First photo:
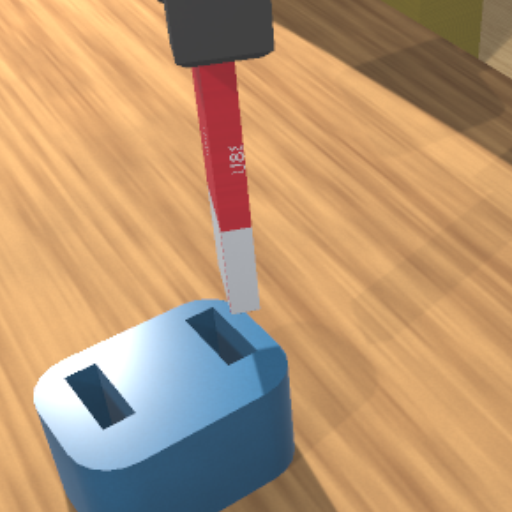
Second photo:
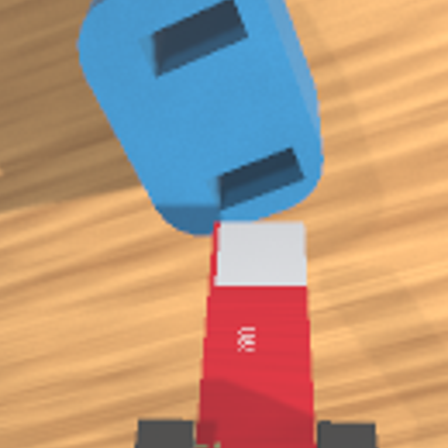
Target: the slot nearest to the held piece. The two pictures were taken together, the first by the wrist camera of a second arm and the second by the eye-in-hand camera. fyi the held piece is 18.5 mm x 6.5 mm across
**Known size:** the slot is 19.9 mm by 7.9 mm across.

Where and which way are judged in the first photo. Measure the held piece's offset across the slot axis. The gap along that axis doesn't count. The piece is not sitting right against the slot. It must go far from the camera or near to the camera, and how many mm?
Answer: Near to the camera, by 1.4 mm.
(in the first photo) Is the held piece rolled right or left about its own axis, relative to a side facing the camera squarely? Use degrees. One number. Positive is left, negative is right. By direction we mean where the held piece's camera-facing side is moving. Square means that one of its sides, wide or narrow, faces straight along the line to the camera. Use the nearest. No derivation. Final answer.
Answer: -5.7
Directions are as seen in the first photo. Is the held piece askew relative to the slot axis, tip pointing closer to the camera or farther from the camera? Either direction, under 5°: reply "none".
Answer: none
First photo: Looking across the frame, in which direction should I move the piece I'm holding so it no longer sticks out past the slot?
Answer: To the left.
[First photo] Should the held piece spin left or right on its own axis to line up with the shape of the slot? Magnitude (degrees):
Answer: 22.4° right
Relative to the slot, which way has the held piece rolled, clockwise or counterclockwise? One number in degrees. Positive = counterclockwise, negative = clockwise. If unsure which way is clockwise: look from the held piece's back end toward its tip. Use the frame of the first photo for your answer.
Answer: -22.4
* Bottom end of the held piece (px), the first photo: (238, 288)
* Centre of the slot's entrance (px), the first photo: (220, 335)
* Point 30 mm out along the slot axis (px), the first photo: (205, 233)
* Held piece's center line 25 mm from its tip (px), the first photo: (228, 197)
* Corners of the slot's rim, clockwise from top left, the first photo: (184, 320), (212, 306), (257, 350), (228, 365)
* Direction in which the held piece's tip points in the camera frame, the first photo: [0.03, 0.75, 0.67]
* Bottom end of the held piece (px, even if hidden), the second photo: (258, 234)
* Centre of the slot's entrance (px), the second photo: (254, 179)
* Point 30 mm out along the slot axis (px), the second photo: (253, 257)
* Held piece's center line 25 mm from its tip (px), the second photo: (257, 305)
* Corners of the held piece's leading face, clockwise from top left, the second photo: (216, 223), (301, 223), (300, 246), (216, 246)
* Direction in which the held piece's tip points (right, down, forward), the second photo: [0.05, -0.70, 0.71]
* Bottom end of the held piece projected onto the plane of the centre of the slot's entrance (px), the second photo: (258, 204)
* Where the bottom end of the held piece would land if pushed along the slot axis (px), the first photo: (243, 328)
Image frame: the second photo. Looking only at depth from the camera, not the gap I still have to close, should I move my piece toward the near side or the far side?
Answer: Toward the near side.
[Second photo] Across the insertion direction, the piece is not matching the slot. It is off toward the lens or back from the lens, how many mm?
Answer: Back from the lens, 5.8 mm.
